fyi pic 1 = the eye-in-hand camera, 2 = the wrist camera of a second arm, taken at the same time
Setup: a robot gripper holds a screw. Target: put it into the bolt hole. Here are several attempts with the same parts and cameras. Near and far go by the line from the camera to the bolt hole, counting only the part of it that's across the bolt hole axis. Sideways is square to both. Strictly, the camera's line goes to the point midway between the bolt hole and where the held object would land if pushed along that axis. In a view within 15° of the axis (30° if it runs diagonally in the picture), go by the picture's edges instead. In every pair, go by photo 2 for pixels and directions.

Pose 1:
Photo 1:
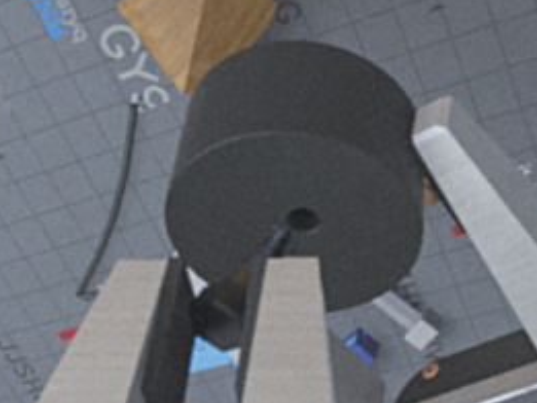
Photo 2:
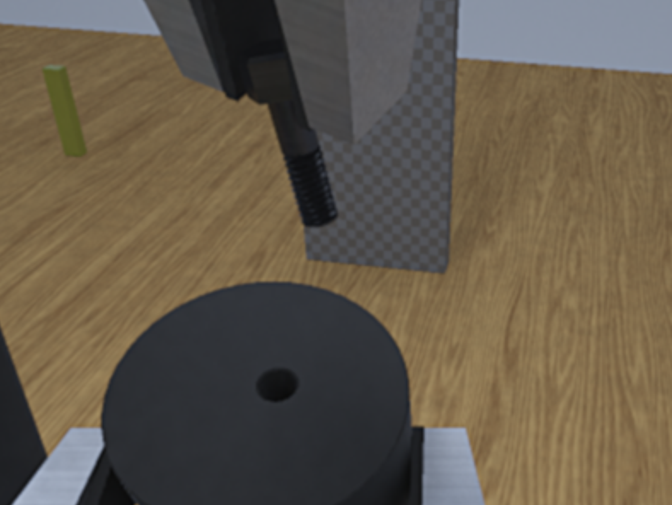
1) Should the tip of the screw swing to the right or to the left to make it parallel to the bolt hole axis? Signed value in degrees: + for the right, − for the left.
-4

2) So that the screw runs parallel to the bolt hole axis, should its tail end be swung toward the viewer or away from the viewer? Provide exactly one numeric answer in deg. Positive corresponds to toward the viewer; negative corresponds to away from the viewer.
20

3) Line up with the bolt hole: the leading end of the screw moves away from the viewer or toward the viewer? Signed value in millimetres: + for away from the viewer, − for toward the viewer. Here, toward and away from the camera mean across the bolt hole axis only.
-12

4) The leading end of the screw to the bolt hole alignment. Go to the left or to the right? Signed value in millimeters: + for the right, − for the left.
-13

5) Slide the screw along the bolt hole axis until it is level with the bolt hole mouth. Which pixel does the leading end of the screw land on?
(337, 316)

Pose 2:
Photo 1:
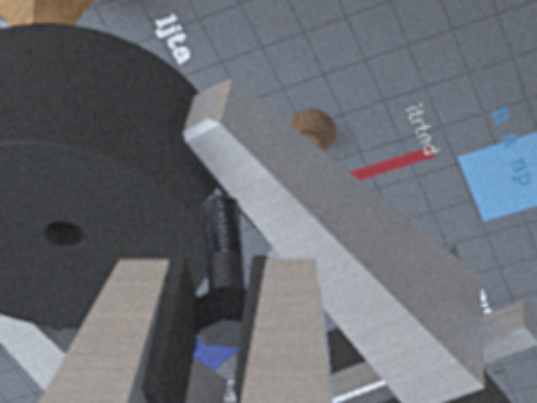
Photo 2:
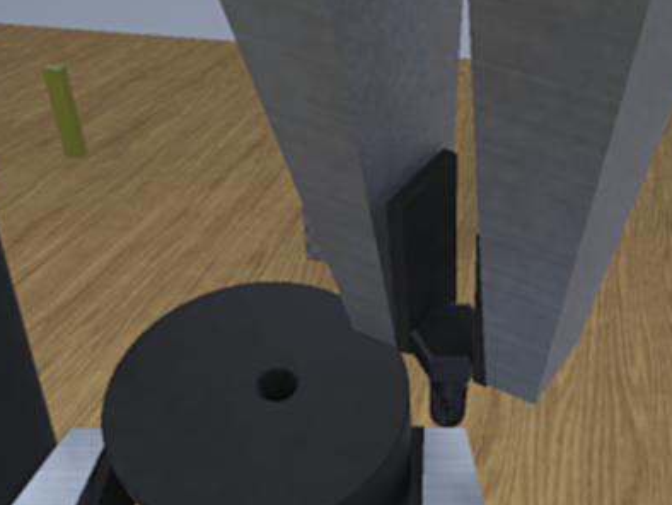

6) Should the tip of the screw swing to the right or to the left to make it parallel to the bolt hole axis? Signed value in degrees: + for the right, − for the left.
-1

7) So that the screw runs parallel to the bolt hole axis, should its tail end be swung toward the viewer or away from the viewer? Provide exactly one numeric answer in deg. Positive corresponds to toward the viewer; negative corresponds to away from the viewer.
-8

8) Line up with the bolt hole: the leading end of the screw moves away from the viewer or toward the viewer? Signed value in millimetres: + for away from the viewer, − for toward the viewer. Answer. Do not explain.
12

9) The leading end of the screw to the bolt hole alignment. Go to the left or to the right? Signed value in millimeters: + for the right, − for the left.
-27

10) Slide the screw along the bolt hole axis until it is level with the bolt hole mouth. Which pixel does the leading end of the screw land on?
(447, 420)

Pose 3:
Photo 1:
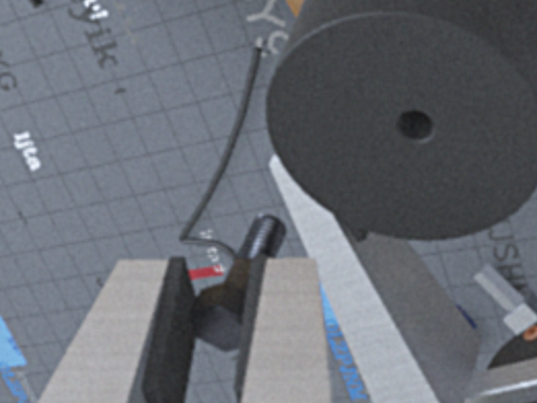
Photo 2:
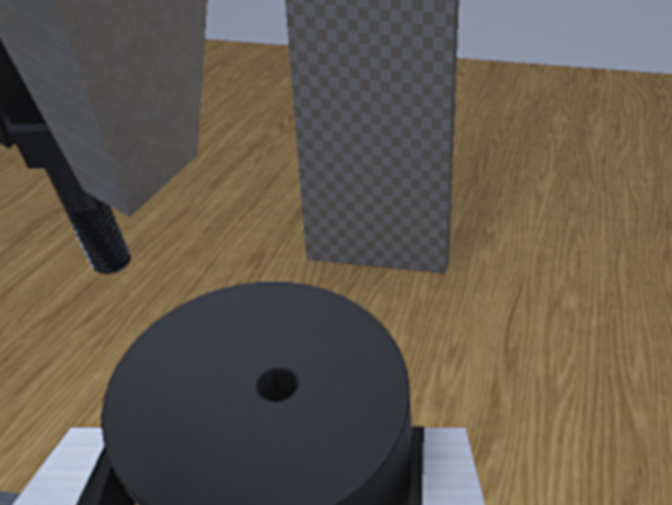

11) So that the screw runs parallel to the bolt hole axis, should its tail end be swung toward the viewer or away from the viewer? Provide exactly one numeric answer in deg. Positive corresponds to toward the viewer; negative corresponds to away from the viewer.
5

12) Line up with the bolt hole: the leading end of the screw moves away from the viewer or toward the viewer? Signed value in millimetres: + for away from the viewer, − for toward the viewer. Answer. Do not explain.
-14

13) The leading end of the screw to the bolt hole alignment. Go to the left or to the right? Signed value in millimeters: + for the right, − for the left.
17

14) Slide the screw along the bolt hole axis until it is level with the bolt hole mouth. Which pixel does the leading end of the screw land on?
(158, 357)

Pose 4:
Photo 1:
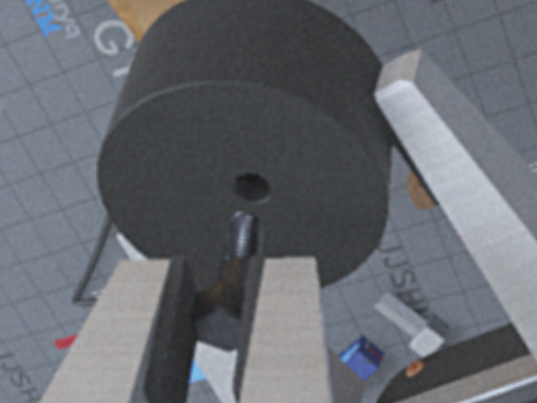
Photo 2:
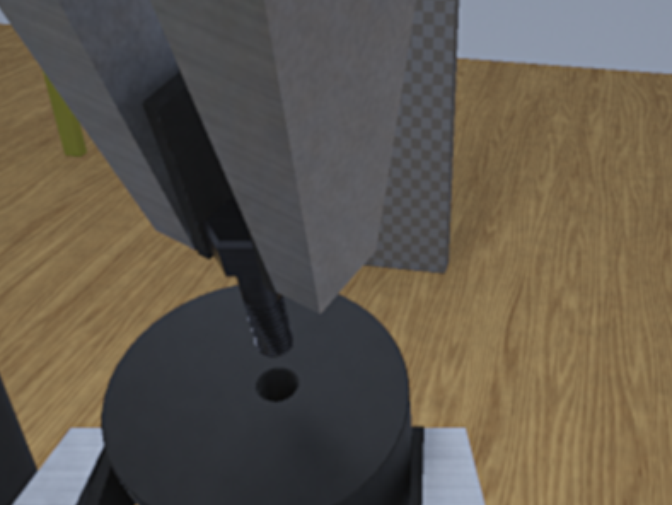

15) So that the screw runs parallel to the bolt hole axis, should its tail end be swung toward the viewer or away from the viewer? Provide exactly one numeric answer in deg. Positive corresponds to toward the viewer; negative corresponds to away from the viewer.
2

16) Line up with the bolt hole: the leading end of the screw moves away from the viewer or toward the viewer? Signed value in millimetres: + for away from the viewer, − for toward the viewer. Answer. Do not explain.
0

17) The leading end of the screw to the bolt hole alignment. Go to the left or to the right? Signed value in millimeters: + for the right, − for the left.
-2

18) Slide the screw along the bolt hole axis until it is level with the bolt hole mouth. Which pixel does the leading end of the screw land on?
(286, 382)

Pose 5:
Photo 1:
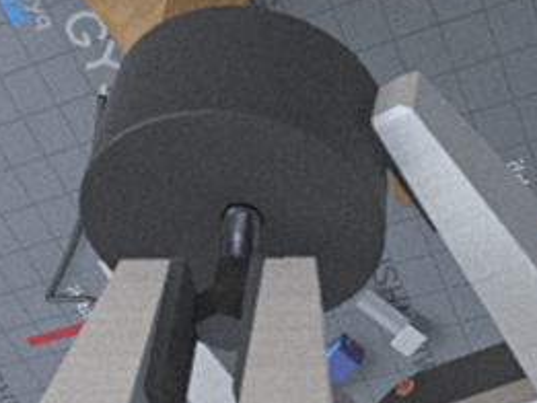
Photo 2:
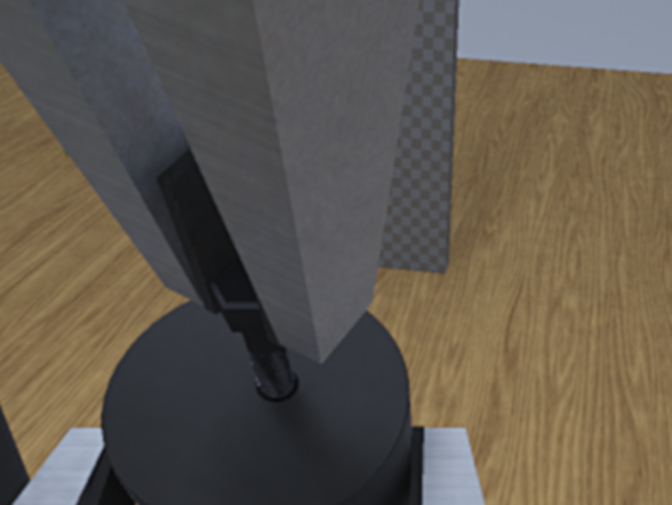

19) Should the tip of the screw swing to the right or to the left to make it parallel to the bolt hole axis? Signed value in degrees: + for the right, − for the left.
0

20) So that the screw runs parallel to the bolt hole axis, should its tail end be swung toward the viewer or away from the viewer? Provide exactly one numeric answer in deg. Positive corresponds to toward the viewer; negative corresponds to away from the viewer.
0

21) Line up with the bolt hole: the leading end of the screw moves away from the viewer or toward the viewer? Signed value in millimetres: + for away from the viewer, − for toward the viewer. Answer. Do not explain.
0

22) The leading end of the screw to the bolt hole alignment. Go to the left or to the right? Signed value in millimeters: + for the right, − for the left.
0

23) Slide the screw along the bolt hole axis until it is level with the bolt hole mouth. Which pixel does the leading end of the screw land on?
(277, 384)

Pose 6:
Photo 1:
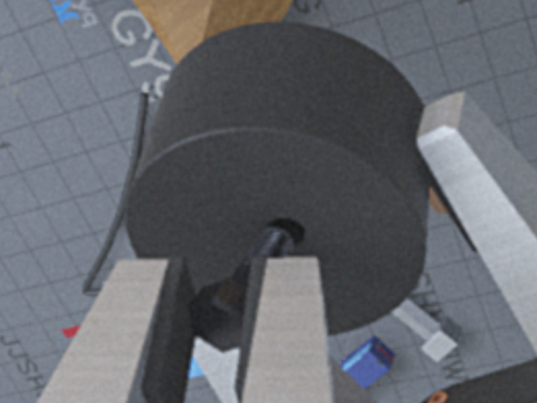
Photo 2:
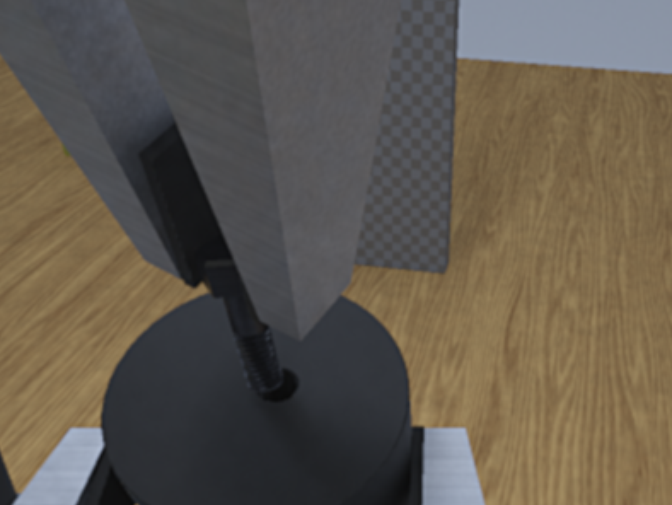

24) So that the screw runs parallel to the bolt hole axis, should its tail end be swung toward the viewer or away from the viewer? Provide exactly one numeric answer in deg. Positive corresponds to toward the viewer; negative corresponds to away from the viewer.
18

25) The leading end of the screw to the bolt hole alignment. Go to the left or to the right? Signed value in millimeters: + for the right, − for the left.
2

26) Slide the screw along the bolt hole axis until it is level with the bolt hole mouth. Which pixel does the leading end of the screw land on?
(267, 386)
